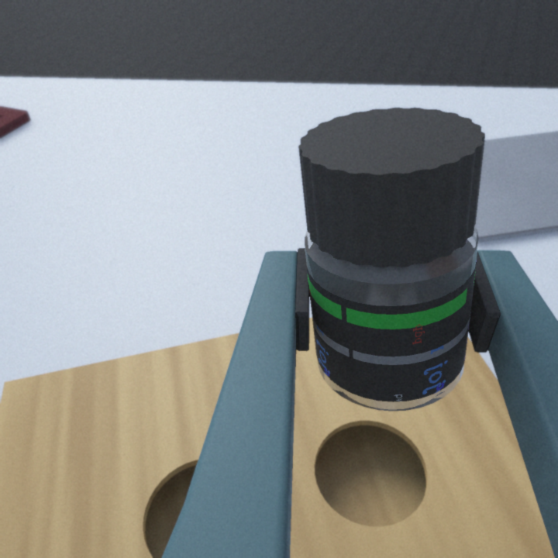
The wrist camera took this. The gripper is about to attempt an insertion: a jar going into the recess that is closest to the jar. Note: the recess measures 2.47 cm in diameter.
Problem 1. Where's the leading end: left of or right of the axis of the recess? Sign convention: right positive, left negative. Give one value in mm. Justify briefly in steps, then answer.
Leading end at (388, 363), recess at (370, 469)
Gap along the axis ≈ 39.8 mm
Pushed straight in, it lands at (370, 477)
Its miss has a component of 1.7 px right
Scale that way ≈ 4.68 px/mm
Offset = 1.7 / 4.68 = 0.4 mm
=> 0.4
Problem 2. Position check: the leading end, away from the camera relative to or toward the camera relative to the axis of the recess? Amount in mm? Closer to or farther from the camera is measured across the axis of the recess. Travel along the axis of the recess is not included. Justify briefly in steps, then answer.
Leading end at (388, 363), recess at (370, 469)
Gap along the axis ≈ 39.8 mm
Pushed straight in, it lands at (370, 477)
Its miss has a component of 8.2 px toward the camera
Scale that way ≈ 4.26 px/mm
Offset = 8.2 / 4.26 = 1.9 mm
=> 1.9 mm toward
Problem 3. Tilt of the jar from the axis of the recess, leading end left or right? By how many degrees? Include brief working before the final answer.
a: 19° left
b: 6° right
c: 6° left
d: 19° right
Leading end at (388, 363)
30 mm back along its center line: (388, 201)
If it were straight, that would be at (412, 215)
The difference has a component of 25.9 px left
At about 7.83 px/mm, that's 25.9 / 7.83 = 3.3 mm
Its back end leans asin(3.3 / 30) = 6° that way, so its leading end points right
=> b
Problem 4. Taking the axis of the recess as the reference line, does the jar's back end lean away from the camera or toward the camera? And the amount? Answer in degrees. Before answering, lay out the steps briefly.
If it were straight, the jar would be seen about 39° from end-on
It's seen about 45° from end-on
Its back end leans 45 - 39 = 6° away from the camera, so its leading end points toward the camera
=> 6° away
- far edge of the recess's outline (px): (377, 421)
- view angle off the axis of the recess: 28°
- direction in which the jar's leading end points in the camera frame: [0.12, 0.81, 0.57]
